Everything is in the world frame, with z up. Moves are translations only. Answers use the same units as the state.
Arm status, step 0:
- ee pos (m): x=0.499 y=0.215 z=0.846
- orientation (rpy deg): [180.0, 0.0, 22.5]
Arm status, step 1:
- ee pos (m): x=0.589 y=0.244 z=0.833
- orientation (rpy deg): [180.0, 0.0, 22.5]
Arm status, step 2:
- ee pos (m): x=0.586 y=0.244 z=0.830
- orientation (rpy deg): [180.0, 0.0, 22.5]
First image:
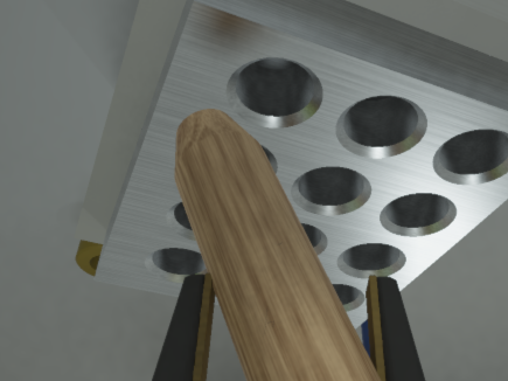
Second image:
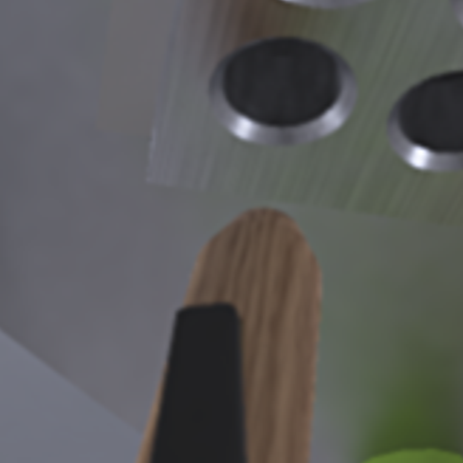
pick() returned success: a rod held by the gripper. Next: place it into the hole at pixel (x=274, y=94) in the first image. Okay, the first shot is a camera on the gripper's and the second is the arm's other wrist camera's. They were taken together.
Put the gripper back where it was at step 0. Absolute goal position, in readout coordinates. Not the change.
x=0.499 y=0.215 z=0.846

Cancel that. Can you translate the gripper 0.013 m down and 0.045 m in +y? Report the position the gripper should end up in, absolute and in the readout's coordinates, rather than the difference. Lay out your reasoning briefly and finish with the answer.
Now at x=0.586 y=0.244 z=0.830
Move by x=0.000 y=0.045 z=-0.013
x: 0.586 + 0.000 = 0.586
y: 0.244 + 0.045 = 0.289
z: 0.830 - 0.013 = 0.817
So: x=0.586 y=0.289 z=0.817

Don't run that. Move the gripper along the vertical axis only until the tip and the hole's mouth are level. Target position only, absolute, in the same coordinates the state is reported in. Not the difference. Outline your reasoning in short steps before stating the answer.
Now at x=0.586 y=0.244 z=0.830
Move by x=0.000 y=0.000 z=-0.017
x: 0.586 + 0.000 = 0.586
y: 0.244 + 0.000 = 0.244
z: 0.830 - 0.017 = 0.813
So: x=0.586 y=0.244 z=0.813
